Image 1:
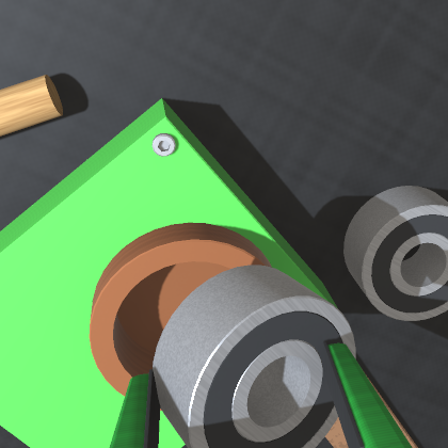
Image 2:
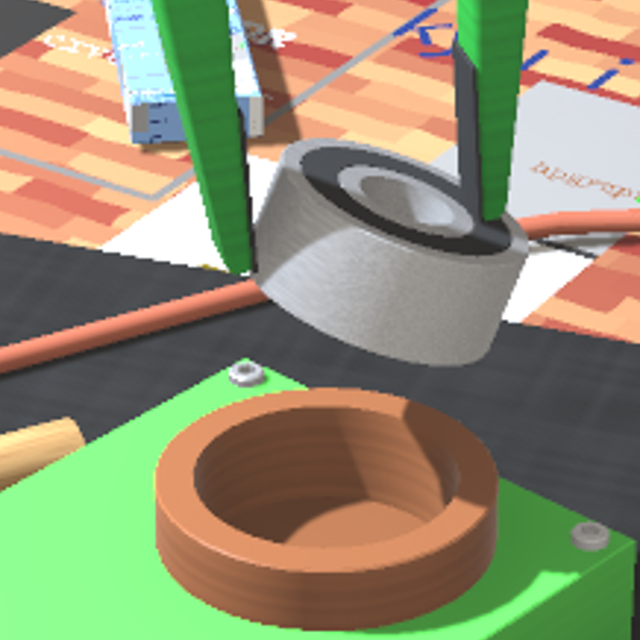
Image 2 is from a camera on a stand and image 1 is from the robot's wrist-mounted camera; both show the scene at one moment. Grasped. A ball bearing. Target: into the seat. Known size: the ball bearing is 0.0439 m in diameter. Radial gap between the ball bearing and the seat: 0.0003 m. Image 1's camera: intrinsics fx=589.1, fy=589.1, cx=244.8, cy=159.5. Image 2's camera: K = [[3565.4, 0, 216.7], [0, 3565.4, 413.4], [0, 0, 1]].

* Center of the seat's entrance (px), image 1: (191, 330)
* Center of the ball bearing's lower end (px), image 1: (236, 350)
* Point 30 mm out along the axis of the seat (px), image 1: (203, 402)
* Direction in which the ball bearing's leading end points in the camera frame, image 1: [-0.52, -0.21, 0.83]
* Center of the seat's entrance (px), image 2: (326, 474)
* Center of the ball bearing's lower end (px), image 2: (366, 298)
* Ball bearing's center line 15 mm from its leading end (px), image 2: (398, 219)
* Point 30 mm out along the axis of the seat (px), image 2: (326, 318)
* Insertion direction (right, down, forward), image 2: [0.01, 0.85, 0.52]
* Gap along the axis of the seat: 26.7 mm
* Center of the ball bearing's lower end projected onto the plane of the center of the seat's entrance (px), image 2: (365, 435)
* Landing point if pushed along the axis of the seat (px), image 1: (221, 293)
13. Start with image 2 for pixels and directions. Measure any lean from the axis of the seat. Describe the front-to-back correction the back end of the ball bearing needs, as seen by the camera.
Leaning toward the camera
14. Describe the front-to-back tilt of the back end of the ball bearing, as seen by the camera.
Leaning away from the camera
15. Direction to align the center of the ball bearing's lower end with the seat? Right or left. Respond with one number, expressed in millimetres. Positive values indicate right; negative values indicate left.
-6.6
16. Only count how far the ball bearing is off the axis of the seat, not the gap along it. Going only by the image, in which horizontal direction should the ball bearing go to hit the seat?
Leftward
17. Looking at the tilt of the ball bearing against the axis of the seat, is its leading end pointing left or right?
Left
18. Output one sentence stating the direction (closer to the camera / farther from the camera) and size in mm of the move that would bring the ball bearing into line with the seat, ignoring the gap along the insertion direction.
Move it 12.7 mm closer to the camera.
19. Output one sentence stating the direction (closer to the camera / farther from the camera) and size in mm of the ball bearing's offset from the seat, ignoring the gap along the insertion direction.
The ball bearing is 12.7 mm farther from the camera.
